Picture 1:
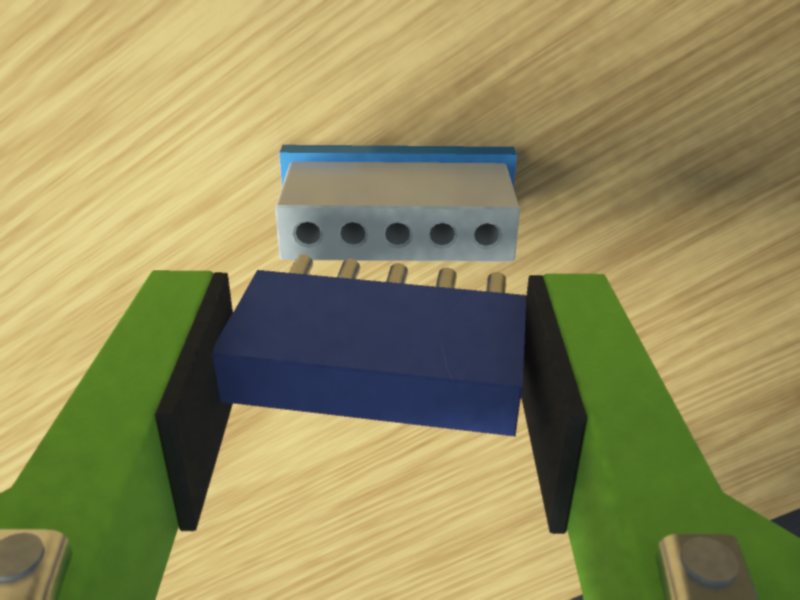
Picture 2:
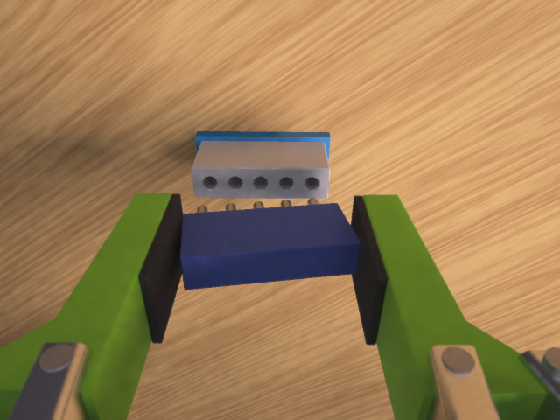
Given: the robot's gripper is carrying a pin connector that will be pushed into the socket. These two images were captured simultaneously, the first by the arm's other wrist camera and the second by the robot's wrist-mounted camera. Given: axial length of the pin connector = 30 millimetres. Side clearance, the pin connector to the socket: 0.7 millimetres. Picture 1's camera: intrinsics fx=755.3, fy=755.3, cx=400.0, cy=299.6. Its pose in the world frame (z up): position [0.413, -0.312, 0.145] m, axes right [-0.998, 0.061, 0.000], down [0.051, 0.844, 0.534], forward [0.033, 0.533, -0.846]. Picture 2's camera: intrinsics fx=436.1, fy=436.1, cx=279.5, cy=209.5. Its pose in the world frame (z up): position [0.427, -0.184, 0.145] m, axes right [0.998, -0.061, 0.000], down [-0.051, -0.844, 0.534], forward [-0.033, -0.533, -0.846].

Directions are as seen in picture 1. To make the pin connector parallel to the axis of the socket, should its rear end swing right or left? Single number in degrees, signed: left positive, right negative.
-9
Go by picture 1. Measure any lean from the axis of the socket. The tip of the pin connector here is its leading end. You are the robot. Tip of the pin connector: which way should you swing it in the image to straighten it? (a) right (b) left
b
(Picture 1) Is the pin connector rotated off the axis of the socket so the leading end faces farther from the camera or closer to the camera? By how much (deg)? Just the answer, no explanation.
Closer, 4°
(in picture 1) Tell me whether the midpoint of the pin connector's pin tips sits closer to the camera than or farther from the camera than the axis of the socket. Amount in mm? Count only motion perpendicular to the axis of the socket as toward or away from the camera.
Closer, 0.1 mm
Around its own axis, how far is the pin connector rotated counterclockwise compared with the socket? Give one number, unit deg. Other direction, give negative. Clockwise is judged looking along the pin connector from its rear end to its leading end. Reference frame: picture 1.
0
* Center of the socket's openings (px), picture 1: (397, 235)
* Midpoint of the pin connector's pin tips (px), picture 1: (398, 271)
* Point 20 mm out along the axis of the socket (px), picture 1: (397, 294)
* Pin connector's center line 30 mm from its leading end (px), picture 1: (362, 395)
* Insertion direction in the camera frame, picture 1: [0.00, -0.53, 0.85]
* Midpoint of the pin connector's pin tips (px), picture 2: (258, 205)
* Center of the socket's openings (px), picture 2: (260, 183)
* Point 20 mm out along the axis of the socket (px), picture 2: (258, 218)
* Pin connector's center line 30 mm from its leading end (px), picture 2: (273, 266)
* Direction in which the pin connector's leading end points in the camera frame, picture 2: [-0.16, -0.47, 0.87]
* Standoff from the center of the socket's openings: 13.0 mm
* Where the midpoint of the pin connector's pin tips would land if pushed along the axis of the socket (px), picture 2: (260, 184)
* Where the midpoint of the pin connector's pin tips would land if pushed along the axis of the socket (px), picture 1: (399, 234)
